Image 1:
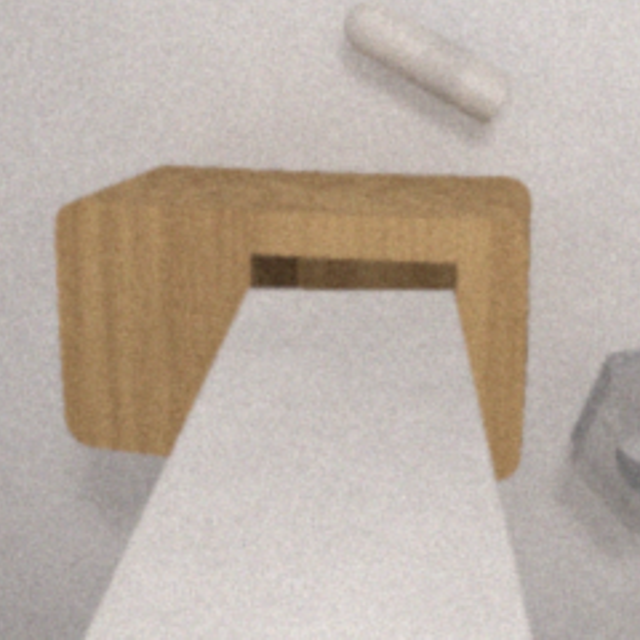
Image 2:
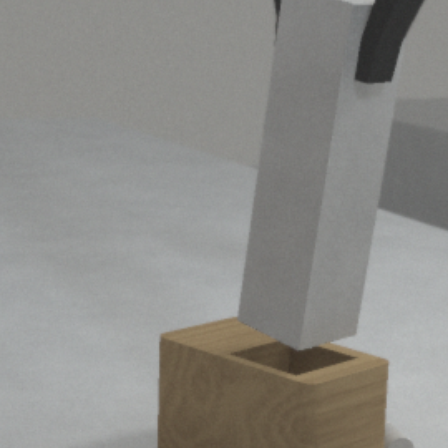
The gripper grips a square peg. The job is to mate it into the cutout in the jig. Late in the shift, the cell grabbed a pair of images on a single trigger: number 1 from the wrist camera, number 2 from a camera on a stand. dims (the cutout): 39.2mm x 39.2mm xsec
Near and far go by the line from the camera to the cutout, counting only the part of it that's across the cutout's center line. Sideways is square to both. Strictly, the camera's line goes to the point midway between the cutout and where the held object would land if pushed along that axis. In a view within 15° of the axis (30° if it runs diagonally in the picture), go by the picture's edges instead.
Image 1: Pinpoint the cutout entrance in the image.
x=352, y=358

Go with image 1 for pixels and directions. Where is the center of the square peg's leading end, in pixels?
x=351, y=384

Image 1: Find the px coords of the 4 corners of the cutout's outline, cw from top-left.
x=250, y=253, x=457, y=262, x=453, y=457, x=254, y=443

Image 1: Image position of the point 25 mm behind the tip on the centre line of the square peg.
x=346, y=438

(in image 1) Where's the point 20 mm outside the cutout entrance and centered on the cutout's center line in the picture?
x=331, y=393

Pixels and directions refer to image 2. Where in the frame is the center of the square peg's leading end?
x=296, y=328

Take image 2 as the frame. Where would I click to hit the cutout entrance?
x=293, y=355

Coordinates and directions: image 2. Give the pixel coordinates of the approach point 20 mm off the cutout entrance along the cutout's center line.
x=295, y=310

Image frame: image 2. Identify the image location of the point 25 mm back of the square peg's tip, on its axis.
x=305, y=272

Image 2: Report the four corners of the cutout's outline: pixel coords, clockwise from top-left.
x=227, y=353, x=290, y=337, x=358, y=357, x=296, y=375

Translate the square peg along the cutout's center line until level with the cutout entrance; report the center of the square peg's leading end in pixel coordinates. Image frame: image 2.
x=295, y=357

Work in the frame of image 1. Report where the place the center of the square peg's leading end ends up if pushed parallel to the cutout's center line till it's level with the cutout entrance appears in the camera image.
x=362, y=362

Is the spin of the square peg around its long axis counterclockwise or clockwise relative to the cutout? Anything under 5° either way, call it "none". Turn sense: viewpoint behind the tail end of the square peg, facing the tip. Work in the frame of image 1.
none

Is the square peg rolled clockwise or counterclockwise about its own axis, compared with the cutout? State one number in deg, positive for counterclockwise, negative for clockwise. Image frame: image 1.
0.0

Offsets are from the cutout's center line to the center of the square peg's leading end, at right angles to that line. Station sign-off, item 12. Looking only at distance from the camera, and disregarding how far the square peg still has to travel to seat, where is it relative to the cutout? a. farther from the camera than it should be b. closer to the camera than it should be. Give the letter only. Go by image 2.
b
